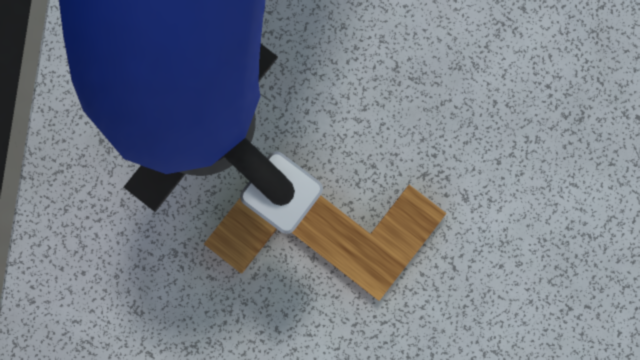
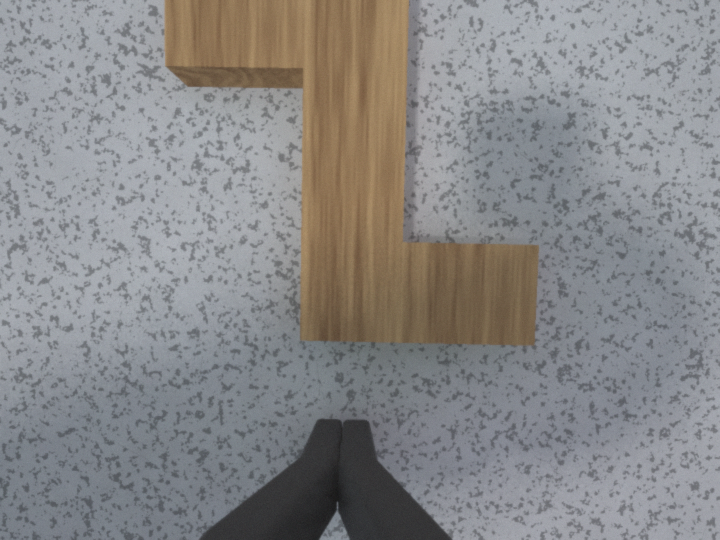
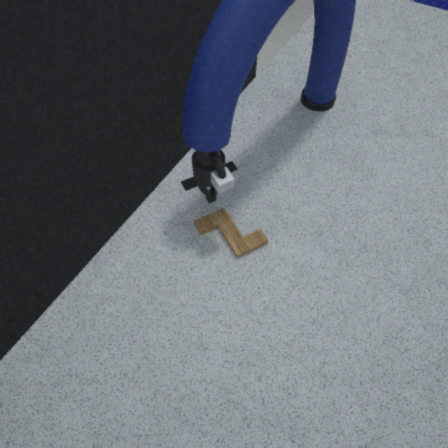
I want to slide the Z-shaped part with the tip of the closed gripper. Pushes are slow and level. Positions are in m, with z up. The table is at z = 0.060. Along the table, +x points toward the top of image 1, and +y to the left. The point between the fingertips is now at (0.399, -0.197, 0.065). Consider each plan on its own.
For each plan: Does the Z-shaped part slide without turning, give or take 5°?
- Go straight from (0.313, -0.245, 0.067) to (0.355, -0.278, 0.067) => Yes
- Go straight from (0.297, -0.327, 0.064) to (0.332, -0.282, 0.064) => Yes
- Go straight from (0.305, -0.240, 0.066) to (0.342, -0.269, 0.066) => Yes
